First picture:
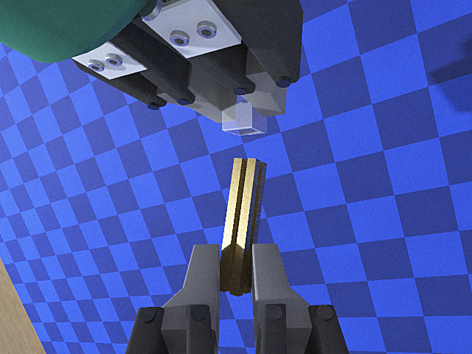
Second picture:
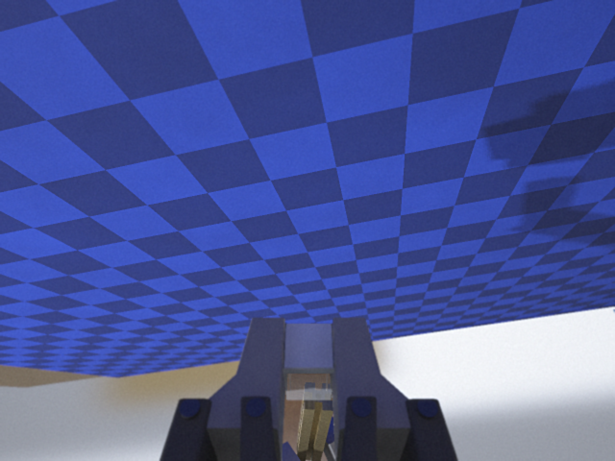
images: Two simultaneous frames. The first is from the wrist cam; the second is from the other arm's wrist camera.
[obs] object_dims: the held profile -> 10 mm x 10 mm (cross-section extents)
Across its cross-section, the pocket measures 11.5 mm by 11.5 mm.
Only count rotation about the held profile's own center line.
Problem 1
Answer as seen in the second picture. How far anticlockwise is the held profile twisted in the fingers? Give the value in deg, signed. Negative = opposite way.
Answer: -31
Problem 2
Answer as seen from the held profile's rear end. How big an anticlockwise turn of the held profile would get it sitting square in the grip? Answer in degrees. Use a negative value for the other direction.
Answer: -31
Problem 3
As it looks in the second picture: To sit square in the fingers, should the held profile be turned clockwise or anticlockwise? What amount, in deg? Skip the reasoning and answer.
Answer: anticlockwise, 31°
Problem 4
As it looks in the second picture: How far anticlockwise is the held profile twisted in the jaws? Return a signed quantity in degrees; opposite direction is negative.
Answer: -31
